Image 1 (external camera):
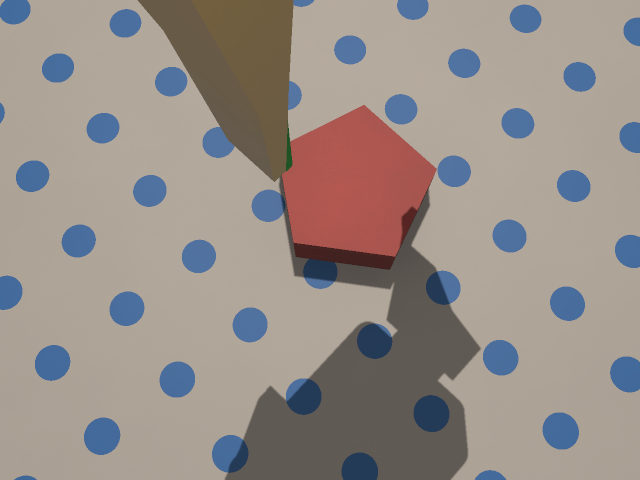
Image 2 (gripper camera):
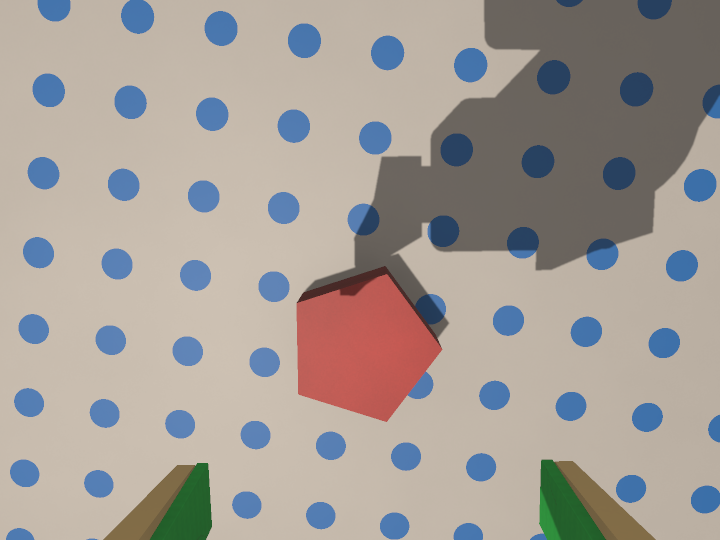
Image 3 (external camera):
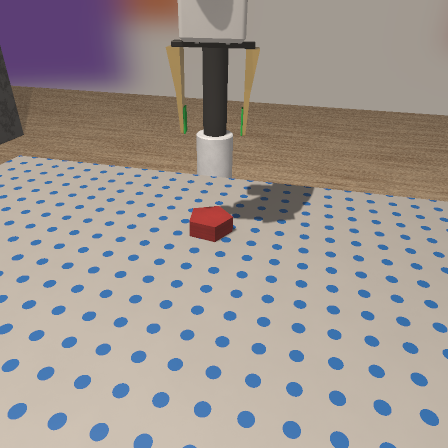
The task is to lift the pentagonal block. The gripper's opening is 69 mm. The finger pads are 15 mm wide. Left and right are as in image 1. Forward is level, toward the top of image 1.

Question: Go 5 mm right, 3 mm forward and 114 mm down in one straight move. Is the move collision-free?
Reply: Yes
